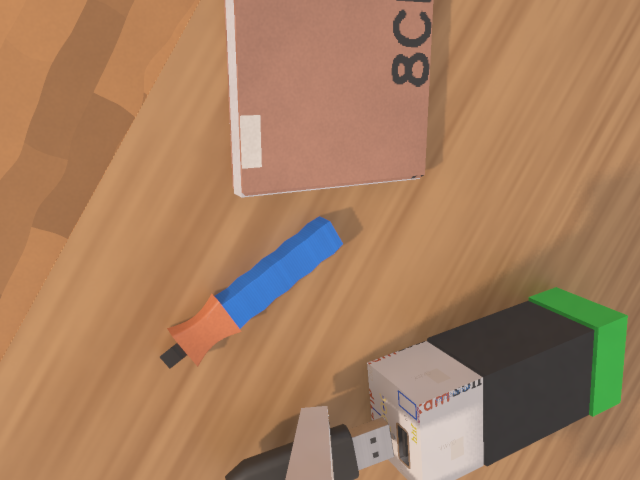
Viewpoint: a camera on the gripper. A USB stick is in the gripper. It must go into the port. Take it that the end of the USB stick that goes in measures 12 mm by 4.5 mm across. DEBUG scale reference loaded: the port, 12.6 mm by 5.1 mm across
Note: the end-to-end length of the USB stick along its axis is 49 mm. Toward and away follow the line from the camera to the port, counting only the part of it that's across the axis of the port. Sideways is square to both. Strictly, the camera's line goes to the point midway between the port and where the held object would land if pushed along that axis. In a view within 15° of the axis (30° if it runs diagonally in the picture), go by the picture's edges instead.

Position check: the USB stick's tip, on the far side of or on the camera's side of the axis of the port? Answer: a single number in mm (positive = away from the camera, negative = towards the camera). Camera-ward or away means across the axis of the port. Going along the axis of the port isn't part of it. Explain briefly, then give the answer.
Tip at (389, 436), port at (403, 445)
Gap along the axis ≈ 5.0 mm
Pushed straight in, it lands at (402, 430)
Its miss has a component of 5.8 px towards the camera
Scale that way ≈ 1.4 px/mm
Offset = 5.8 / 1.4 = 4.1 mm
=> -4.1
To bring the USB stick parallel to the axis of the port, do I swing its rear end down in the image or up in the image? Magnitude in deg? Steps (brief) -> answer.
Tip at (389, 436)
30 mm back along its center line: (294, 471)
If it were straight, that would be at (299, 476)
The difference has a component of 6.2 px up in the image
At about 3.74 px/mm, that's 6.2 / 3.74 = 1.7 mm
Its rear end leans asin(1.7 / 30) = 3° that way, so its tip points down in the image
=> 3° down
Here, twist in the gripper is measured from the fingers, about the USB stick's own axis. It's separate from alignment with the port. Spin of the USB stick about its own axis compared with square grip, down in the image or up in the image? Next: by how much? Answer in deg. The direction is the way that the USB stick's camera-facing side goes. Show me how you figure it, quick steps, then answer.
Across its tip, its midline runs from (386, 420) to (391, 452)
Square in the fingers, that would run from (386, 420) to (391, 452)
So it's rolled about 0°
=> 0°
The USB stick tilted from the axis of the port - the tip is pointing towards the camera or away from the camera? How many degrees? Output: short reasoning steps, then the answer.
If it were straight, the USB stick would be seen about 66° from end-on
It's seen about 76° from end-on
Its rear end leans 76 - 66 = 10° away from the camera, so its tip points towards the camera
=> 10° towards
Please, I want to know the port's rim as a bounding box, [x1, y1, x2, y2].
[397, 424, 409, 467]
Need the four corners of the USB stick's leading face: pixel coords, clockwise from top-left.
(383, 416), (389, 424), (394, 457), (388, 448)
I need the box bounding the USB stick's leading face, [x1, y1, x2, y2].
[383, 416, 394, 457]
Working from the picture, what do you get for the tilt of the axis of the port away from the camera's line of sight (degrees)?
65
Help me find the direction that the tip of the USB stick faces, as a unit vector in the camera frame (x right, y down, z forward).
[0.94, -0.26, 0.23]
